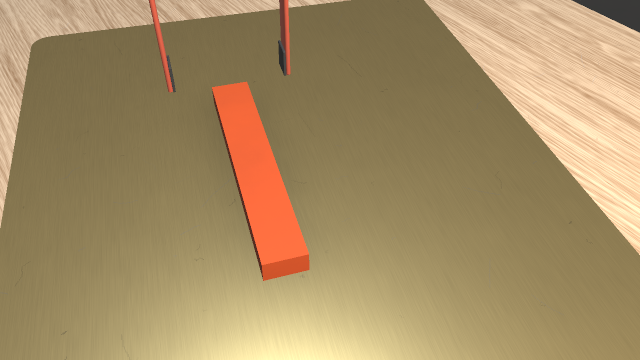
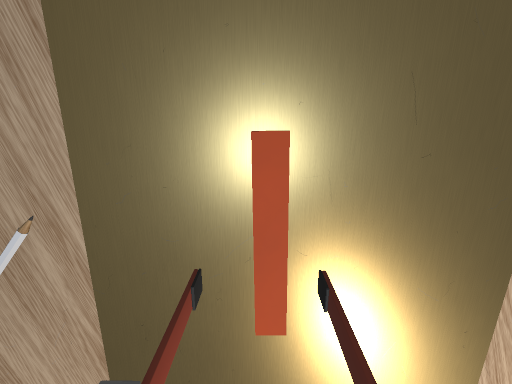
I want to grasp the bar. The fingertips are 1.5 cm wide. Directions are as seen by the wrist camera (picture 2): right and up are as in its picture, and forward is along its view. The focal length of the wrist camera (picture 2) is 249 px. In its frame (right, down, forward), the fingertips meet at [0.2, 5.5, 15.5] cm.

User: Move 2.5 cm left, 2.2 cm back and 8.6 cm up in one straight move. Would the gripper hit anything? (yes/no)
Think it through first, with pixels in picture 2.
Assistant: Path of the gripper's tip: [259, 279] to [213, 133]
Height above the table: 8.3 cm to 8.3 cm
Nothing is in the way.
Answer: no
